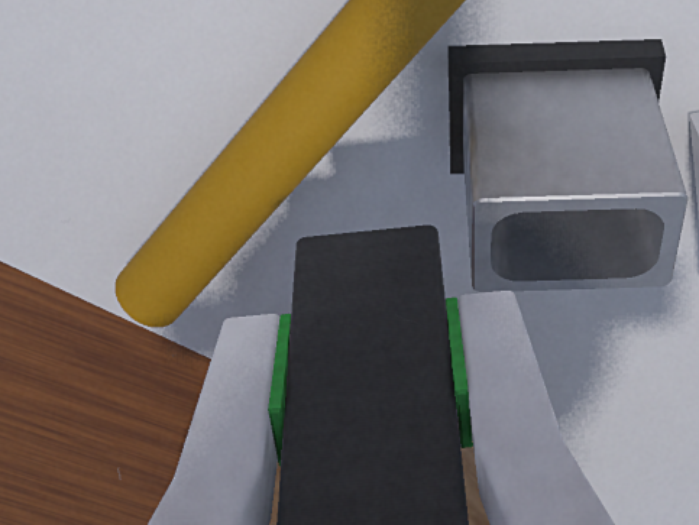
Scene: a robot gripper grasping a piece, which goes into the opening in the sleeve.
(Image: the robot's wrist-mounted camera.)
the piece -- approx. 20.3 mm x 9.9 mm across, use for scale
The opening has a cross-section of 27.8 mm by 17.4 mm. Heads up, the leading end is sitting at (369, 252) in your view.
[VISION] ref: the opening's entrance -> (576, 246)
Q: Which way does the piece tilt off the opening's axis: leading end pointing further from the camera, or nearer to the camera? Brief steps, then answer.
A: If it were straight, the piece would be seen about 51° from end-on
It's seen about 45° from end-on
Its tail end leans 51 - 45 = 6° nearer to the camera, so its leading end points further from the camera
Answer: Further
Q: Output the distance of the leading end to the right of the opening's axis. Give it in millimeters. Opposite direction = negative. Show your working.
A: Leading end at (369, 252), opening at (576, 246)
Gap along the axis ≈ 11.9 mm
Pushed straight in, it lands at (371, 190)
Its miss has a component of 199.2 px to the left
Scale that way ≈ 6.31 px/mm
Offset = 199.2 / 6.31 = 31.6 mm
Answer: -31.6
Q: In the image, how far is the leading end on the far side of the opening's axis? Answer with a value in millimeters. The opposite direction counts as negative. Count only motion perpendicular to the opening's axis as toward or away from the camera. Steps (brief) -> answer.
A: Leading end at (369, 252), opening at (576, 246)
Gap along the axis ≈ 11.9 mm
Pushed straight in, it lands at (371, 190)
Its miss has a component of 69.9 px nearer to the camera
Scale that way ≈ 4.21 px/mm
Offset = 69.9 / 4.21 = 16.6 mm
Answer: -16.6
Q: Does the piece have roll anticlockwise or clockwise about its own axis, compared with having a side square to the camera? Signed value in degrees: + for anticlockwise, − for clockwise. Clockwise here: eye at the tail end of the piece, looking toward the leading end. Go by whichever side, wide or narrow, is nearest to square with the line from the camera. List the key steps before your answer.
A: Across its leading end, its midline runs from (304, 258) to (434, 245)
Square to the camera, that would run from (304, 254) to (434, 250)
So it's rolled about 5° anticlockwise
Answer: +5
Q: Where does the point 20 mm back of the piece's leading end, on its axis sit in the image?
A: (371, 367)
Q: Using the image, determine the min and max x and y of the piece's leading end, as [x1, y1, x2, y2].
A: [300, 224, 436, 279]
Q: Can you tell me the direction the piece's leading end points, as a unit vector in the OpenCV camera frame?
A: [-0.06, -0.52, 0.85]
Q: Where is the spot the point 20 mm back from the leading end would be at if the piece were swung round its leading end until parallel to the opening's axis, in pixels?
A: (365, 376)
